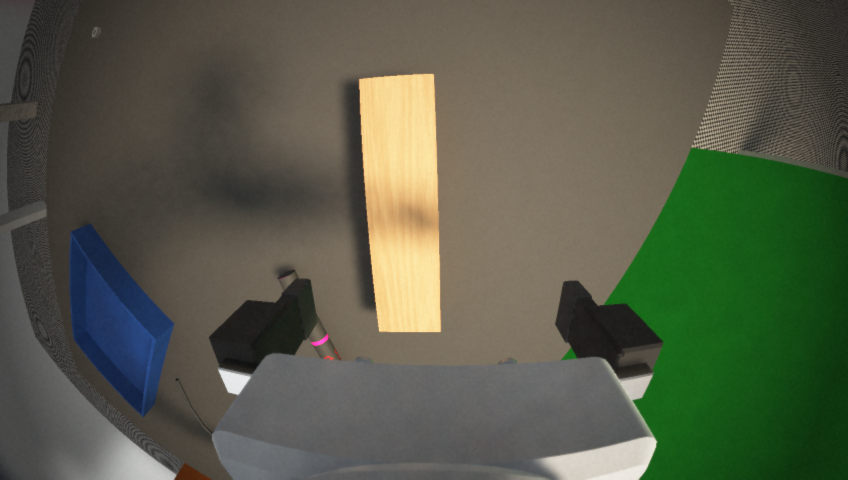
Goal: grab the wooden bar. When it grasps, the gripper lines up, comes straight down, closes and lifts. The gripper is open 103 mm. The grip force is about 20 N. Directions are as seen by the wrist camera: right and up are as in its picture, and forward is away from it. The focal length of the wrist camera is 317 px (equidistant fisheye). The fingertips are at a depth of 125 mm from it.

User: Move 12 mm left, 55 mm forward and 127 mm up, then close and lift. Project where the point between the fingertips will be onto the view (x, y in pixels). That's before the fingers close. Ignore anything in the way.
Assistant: (412, 78)

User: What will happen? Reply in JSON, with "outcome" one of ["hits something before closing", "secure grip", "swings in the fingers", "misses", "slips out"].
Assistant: {"outcome": "secure grip"}

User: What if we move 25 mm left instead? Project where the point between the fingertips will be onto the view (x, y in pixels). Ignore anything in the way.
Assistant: (375, 305)

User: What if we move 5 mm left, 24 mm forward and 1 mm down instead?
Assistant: (424, 296)

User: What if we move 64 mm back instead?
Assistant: (448, 369)

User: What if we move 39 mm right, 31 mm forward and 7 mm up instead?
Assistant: (509, 277)
